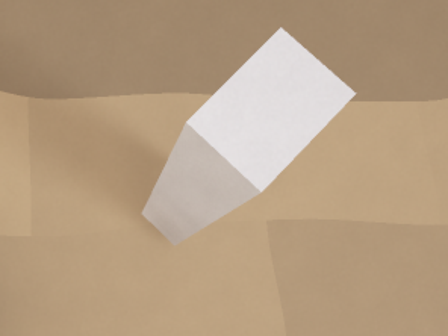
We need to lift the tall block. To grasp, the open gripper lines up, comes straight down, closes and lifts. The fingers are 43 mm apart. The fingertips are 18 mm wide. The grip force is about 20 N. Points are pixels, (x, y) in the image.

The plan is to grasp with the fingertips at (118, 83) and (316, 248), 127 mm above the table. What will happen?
The fingers miss it, and close on air.
